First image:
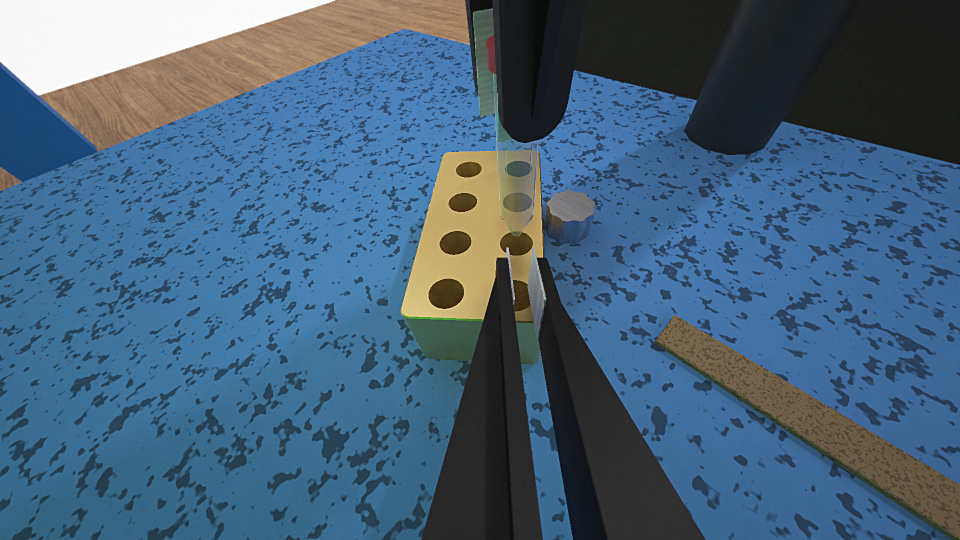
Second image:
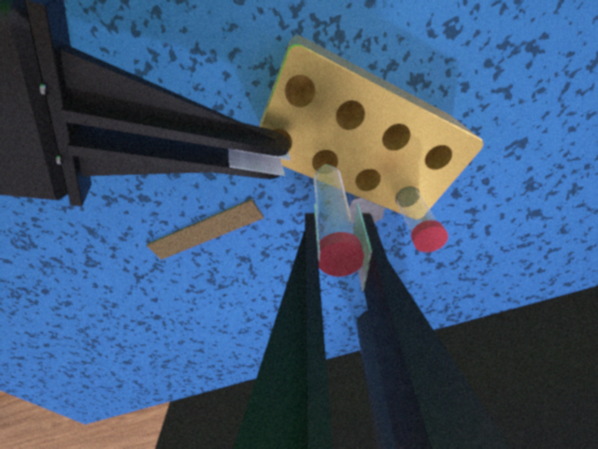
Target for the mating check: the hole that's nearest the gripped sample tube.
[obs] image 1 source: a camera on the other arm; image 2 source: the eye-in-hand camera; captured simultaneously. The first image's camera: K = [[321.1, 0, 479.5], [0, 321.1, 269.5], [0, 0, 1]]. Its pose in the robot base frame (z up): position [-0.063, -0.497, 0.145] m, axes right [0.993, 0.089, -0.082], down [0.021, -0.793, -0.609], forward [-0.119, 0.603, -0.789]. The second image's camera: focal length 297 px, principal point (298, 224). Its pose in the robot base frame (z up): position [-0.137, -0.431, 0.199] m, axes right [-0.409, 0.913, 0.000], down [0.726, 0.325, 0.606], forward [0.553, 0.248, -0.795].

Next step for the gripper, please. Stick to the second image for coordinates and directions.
It's lined up and straight, so slide it straight in.
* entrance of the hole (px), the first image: (516, 243)
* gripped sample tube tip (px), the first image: (516, 233)
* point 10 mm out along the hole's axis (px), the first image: (516, 230)
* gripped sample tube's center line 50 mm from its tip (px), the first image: (517, 146)
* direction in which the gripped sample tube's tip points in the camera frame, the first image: [0.09, 0.61, 0.79]
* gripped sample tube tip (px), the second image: (325, 167)
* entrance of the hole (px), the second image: (325, 162)
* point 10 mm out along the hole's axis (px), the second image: (326, 169)
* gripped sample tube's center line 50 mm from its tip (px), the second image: (332, 211)
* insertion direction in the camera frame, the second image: [0.00, -0.61, 0.80]
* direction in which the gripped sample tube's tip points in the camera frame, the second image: [0.00, -0.60, 0.80]
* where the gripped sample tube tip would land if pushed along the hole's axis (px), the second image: (325, 162)
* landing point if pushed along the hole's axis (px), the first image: (516, 243)
